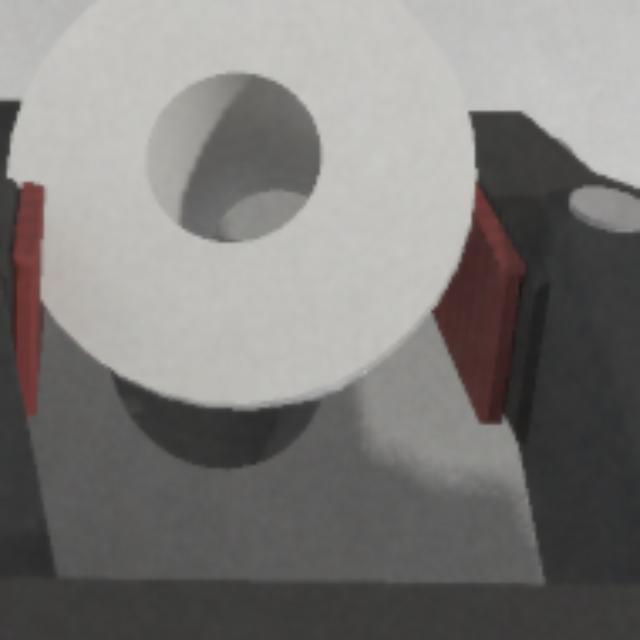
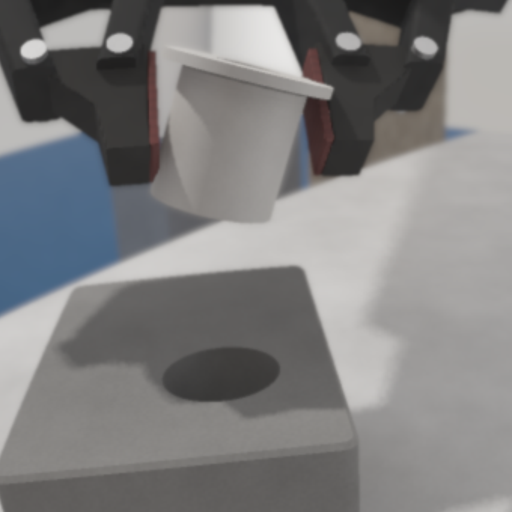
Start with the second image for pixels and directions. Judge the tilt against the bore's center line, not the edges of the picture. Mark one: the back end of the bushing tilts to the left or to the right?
right
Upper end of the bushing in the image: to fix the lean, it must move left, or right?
left
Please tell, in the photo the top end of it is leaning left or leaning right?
right
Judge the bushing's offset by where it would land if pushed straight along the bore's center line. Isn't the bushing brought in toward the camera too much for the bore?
Yes
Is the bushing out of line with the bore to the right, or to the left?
right
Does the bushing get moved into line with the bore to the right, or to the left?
left
